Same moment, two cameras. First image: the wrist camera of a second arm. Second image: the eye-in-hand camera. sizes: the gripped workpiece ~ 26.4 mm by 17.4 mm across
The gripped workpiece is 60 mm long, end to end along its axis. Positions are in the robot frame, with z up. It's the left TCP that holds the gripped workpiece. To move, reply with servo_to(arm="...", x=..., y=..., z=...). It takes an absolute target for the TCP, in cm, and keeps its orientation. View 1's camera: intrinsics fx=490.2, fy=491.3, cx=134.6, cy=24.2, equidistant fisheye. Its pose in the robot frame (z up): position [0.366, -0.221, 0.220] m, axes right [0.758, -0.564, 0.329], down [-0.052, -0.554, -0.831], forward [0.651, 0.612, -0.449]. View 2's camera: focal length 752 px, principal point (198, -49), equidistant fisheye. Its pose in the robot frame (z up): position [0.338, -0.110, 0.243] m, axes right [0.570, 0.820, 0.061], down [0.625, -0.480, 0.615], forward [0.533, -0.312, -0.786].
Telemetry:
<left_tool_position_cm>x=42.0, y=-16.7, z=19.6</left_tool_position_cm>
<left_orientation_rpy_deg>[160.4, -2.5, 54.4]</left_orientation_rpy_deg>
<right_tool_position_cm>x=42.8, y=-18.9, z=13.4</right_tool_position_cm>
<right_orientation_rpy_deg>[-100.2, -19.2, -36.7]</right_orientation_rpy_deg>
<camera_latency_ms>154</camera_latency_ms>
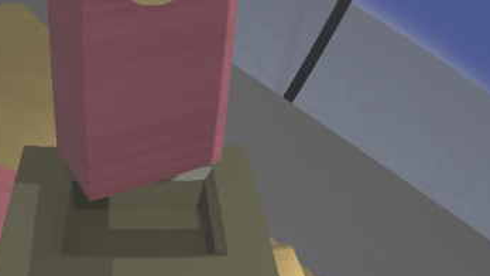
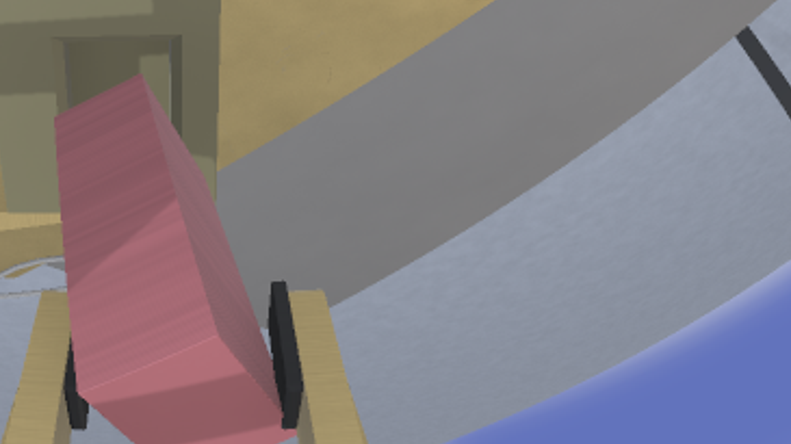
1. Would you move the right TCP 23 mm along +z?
servo_to(arm="right", x=42.8, y=-18.9, z=15.7)

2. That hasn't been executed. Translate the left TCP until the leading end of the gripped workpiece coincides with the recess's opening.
servo_to(arm="left", x=42.2, y=-17.2, z=18.4)
